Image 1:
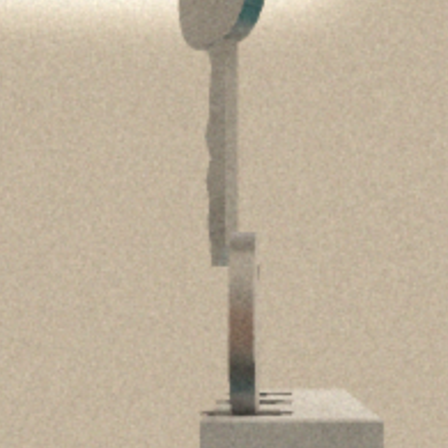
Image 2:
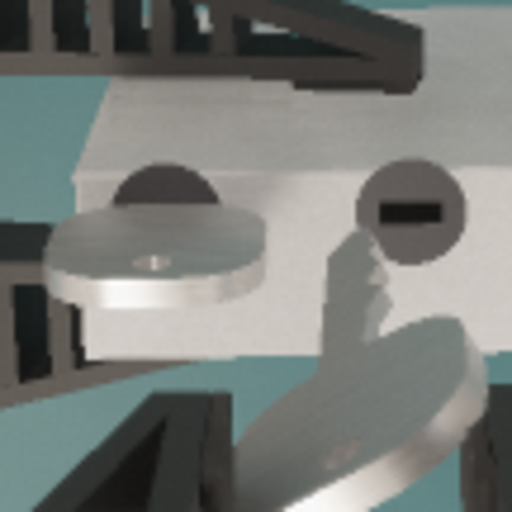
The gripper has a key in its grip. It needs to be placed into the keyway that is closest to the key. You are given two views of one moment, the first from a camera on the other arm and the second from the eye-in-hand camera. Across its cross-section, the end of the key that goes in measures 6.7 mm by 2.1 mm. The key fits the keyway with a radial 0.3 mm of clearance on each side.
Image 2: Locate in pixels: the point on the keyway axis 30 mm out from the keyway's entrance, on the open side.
(423, 313)

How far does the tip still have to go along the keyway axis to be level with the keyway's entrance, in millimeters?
21 mm

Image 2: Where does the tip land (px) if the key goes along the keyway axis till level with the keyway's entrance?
(359, 172)

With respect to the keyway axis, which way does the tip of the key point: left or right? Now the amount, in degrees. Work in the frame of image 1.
0°

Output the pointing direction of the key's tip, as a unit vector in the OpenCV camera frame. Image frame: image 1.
[-0.01, 0.99, 0.12]

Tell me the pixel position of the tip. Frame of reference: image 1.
(220, 266)

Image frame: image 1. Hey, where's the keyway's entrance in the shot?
(254, 402)

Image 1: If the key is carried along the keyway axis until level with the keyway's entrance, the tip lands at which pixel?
(221, 404)

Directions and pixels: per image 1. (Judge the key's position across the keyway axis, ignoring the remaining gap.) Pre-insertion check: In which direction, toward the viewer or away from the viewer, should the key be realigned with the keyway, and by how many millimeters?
Away from the viewer, 6 mm

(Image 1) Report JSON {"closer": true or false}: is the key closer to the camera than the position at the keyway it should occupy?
{"closer": true}

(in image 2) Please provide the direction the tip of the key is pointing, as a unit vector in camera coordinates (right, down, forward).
[0.03, -0.30, 0.95]

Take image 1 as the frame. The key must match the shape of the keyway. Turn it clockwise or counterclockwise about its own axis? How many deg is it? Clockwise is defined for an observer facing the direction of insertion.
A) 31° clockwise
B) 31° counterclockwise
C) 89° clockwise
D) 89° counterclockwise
A

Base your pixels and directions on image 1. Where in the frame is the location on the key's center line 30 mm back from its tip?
(220, 62)

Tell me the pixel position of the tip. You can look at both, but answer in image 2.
(362, 237)

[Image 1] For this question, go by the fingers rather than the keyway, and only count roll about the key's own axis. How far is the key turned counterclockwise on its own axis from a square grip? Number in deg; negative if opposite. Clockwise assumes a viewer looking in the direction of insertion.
31

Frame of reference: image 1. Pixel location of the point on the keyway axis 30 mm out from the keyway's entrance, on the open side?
(253, 212)

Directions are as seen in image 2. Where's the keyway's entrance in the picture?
(411, 212)

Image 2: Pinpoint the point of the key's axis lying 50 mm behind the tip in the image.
(351, 462)
